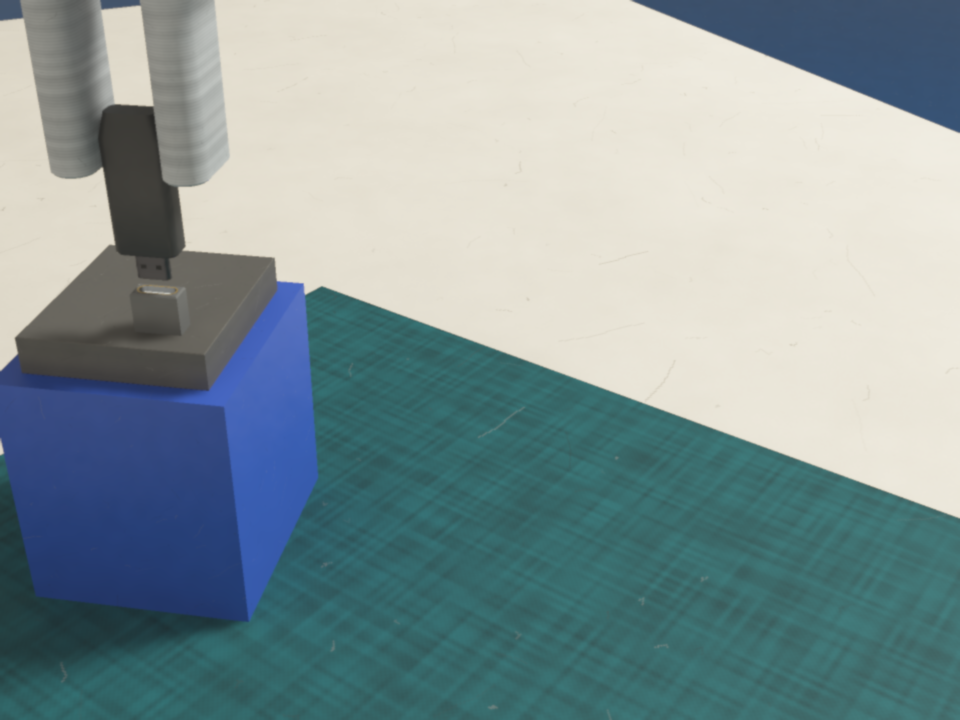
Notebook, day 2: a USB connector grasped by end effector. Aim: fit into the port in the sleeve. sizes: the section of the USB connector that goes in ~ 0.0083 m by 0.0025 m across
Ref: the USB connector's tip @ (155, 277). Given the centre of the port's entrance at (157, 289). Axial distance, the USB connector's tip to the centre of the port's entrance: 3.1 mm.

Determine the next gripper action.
It's lined up and straight, so guide it straight in.
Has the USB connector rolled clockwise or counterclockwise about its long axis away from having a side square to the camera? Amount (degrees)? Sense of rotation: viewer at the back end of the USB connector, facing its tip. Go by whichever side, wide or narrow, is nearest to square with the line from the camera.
Clockwise, 26°
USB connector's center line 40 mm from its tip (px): (131, 111)
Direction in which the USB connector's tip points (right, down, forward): [0.00, 0.86, 0.50]
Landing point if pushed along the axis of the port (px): (156, 289)
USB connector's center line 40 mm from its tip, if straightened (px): (131, 110)
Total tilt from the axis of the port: 0°
